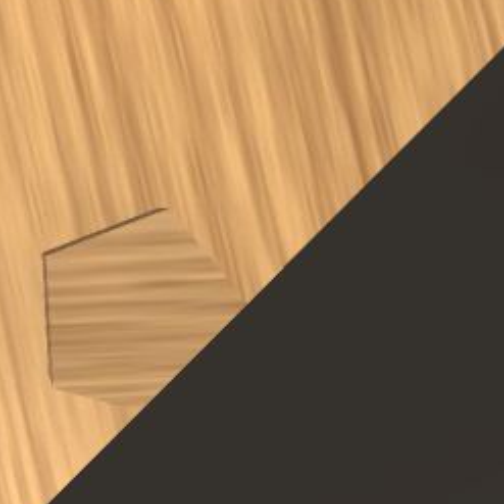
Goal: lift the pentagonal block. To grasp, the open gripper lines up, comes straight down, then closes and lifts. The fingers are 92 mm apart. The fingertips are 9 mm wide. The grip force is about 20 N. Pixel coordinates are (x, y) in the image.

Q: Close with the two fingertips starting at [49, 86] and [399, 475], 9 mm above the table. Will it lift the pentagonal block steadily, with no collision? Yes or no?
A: Yes
